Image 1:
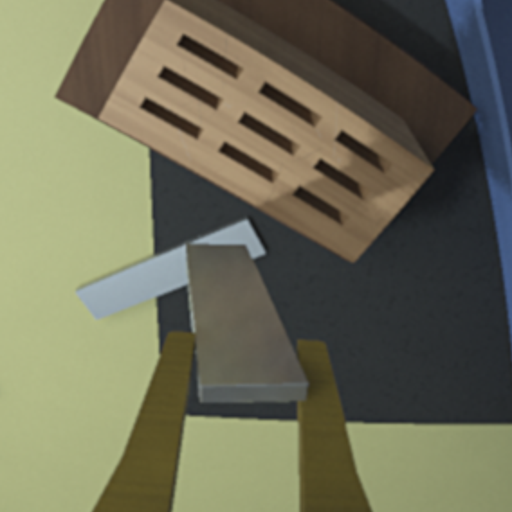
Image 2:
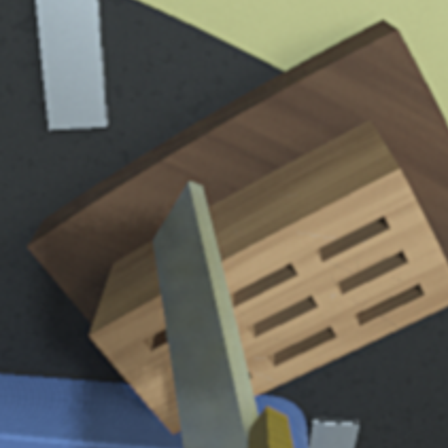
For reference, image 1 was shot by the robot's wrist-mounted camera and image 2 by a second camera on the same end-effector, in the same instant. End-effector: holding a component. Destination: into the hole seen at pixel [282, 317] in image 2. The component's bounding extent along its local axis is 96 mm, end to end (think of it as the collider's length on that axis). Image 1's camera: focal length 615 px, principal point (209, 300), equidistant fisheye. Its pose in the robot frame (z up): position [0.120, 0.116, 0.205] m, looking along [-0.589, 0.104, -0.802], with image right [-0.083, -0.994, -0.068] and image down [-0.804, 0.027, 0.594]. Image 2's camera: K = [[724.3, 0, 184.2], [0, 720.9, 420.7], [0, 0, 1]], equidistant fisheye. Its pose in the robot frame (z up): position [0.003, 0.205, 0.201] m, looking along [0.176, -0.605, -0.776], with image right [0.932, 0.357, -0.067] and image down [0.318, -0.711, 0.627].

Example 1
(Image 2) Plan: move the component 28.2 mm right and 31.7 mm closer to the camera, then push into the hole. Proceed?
No. That move goes the wrong way. Swing the component's tail end 11° left and 14° closer to the camera, pivoting on its tip. Turn it 29° clockwise, as seen from its tail end. Shift the component 28.2 mm right and 31.7 mm farther from the camera. Then push it straight in.
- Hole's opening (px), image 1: (269, 134)
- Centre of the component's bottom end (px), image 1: (215, 249)
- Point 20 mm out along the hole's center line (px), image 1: (270, 159)
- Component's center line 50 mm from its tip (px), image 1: (230, 303)
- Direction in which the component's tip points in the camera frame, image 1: [-0.07, -0.36, 0.93]
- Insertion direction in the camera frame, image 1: [0.07, -0.59, 0.80]
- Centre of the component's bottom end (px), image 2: (176, 213)
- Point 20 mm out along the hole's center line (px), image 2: (285, 357)
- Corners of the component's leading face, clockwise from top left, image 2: (188, 180), (202, 185), (165, 244), (152, 240)
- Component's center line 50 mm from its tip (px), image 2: (205, 359)
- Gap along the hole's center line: 4.0 mm
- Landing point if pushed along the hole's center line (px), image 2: (177, 207)
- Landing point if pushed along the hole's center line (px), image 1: (216, 242)
